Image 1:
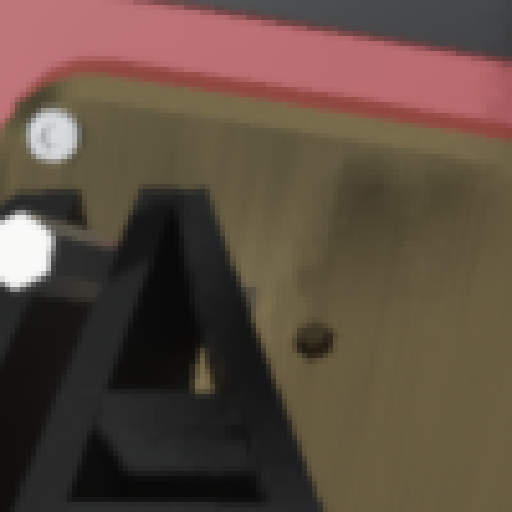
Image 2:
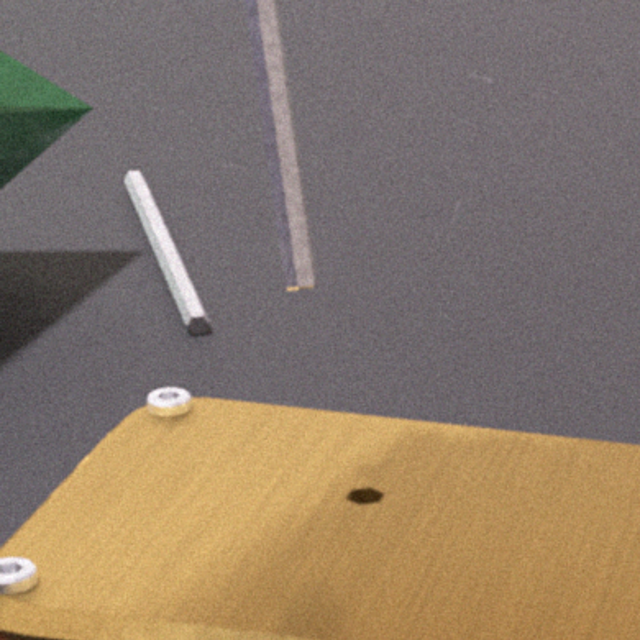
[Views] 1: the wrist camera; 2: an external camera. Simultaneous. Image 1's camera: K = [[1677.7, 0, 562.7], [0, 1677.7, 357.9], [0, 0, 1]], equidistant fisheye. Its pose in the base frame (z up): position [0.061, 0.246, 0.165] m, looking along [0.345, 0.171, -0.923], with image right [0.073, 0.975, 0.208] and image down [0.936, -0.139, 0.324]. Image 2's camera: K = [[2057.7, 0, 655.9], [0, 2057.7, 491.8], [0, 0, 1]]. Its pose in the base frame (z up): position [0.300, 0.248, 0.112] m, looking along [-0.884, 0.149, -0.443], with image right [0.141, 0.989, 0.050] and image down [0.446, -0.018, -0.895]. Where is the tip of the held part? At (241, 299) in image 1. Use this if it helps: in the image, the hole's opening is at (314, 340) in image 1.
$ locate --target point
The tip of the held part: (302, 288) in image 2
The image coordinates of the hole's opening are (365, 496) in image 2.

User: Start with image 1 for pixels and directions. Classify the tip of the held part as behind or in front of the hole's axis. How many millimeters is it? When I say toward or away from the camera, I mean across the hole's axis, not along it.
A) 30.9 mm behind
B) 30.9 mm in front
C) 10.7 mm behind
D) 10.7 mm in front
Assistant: D
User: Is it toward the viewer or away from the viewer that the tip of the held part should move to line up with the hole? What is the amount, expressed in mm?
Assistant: 10.7 mm away
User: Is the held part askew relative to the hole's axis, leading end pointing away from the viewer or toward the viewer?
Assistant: away
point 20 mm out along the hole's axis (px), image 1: (330, 417)
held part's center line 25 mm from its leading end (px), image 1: (188, 288)
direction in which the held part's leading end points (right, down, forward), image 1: [-0.05, 0.00, 1.00]
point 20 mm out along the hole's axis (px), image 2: (362, 312)
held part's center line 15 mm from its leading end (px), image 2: (281, 140)
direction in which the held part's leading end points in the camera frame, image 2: [0.12, 0.98, 0.13]
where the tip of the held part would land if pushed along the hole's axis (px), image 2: (306, 452)
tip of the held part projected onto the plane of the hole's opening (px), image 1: (236, 240)
